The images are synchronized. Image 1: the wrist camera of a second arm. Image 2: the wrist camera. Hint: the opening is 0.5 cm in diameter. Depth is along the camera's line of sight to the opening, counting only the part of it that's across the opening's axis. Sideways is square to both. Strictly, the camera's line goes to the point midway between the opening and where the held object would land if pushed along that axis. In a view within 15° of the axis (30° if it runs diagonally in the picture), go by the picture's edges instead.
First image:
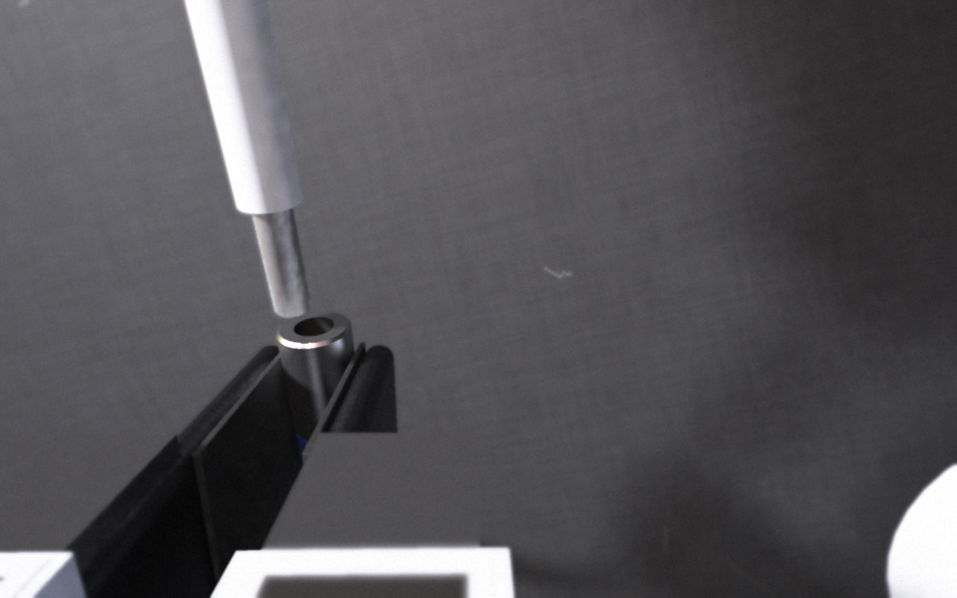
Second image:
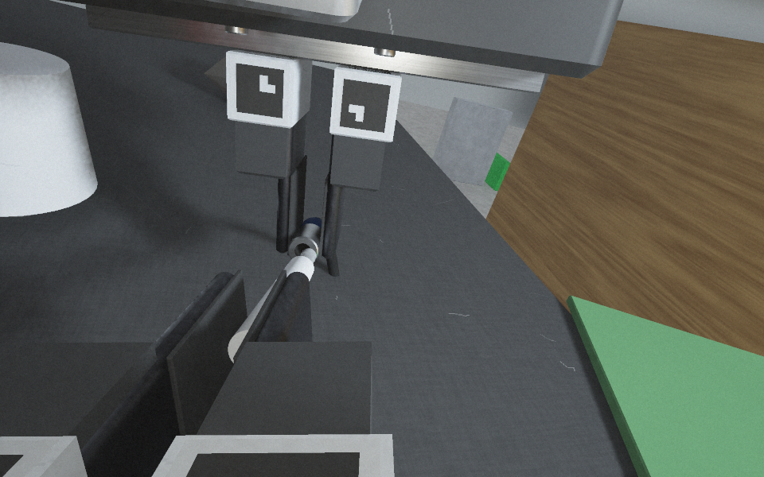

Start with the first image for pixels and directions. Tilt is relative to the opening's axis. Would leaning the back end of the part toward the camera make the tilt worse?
Yes
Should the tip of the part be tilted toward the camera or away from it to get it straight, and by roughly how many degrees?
Toward the camera, 5.1°
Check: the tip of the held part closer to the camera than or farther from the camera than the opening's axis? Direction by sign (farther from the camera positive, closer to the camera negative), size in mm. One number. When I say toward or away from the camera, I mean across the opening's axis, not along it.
0.9
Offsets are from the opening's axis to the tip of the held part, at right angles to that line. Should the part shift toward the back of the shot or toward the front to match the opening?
Toward the front
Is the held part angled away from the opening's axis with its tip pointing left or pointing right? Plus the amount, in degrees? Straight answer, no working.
Right, 1.5 deg
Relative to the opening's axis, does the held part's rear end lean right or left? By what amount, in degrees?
Left, 1.5 deg
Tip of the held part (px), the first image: (293, 308)
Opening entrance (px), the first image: (314, 326)
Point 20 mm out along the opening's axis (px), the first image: (288, 168)
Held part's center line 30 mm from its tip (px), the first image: (236, 42)
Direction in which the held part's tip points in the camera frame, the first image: [0.00, 0.85, 0.53]
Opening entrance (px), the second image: (302, 251)
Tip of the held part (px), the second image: (309, 255)
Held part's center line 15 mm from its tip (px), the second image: (300, 269)
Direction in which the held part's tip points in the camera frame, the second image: [-0.02, -0.21, 0.98]
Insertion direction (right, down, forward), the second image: [-0.01, -0.29, 0.96]
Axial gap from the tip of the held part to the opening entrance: 2.6 mm
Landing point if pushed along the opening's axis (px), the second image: (310, 252)
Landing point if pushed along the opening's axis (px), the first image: (296, 326)
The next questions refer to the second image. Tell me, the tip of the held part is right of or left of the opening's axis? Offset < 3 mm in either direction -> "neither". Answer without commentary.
neither
